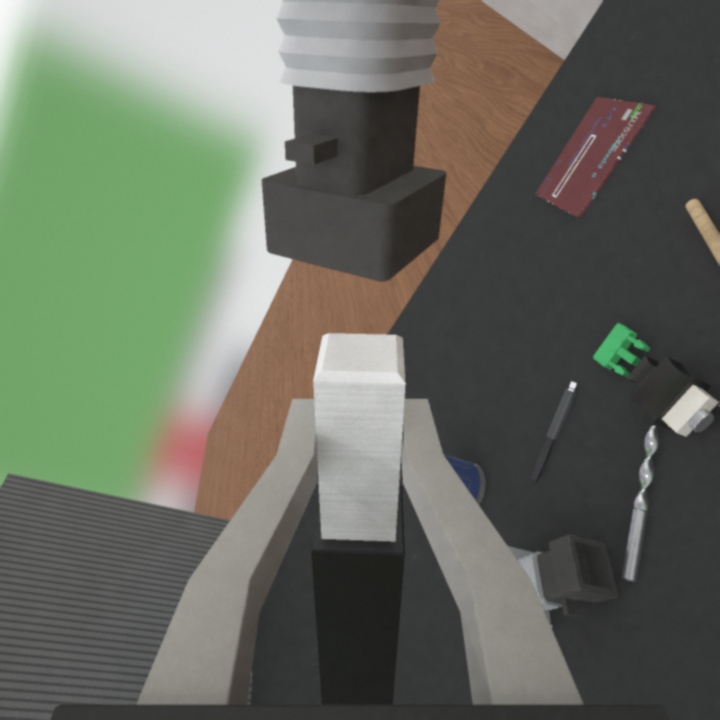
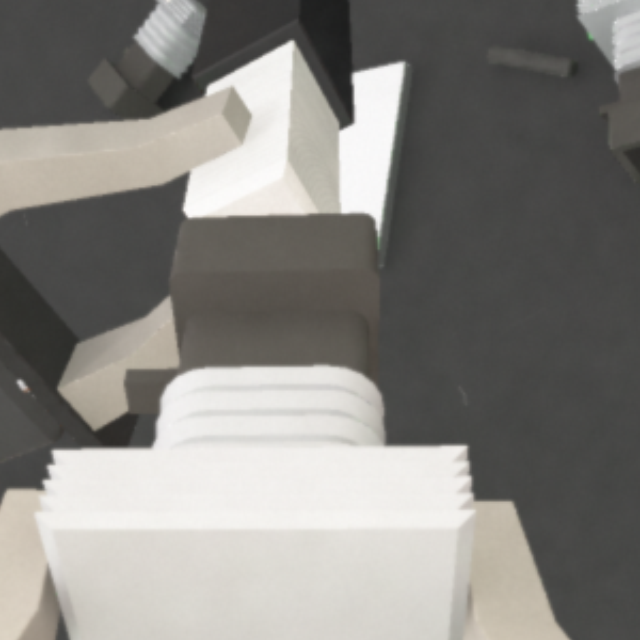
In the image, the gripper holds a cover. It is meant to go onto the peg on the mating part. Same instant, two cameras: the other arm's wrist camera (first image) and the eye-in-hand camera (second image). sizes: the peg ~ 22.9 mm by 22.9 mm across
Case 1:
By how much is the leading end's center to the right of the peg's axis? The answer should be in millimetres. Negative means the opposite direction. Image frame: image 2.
4.1
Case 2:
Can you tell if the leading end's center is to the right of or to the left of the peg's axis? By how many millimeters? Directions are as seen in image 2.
Right, 4.1 mm
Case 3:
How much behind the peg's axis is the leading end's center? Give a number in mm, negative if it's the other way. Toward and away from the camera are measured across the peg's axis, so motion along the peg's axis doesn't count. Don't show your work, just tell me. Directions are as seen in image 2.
-4.6
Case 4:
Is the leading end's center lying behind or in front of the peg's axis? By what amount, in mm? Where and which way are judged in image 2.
In front, 4.6 mm
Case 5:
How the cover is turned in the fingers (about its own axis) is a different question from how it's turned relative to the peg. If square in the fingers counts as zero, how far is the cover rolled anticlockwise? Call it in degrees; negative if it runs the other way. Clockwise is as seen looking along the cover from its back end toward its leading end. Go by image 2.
4
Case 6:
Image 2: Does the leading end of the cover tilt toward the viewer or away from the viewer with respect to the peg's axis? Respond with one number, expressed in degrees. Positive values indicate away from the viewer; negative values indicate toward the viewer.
-2
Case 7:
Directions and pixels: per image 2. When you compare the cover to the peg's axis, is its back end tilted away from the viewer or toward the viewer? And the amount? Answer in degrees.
Away, 2°
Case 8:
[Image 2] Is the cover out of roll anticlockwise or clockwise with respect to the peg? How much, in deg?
Clockwise, 26°
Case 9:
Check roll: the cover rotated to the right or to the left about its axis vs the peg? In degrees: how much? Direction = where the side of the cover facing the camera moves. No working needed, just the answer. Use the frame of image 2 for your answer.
Right, 26°
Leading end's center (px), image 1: (356, 244)
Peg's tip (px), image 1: (361, 351)
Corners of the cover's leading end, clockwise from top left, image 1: (262, 252), (333, 215), (441, 237), (386, 284)
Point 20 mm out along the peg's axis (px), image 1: (361, 282)
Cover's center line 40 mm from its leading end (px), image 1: (360, 57)
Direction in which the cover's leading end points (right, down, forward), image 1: [-0.03, 0.83, 0.56]
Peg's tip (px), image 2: (263, 236)
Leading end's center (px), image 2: (281, 295)
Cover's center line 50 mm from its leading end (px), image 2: (268, 502)
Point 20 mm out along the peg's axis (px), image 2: (258, 292)
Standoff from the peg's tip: 27.3 mm
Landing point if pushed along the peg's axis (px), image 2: (285, 217)
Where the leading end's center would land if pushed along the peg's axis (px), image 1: (355, 340)
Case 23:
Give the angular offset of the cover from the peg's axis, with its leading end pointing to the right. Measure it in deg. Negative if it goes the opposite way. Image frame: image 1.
-1
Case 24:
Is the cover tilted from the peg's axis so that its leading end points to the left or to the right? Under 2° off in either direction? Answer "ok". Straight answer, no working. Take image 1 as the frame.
ok
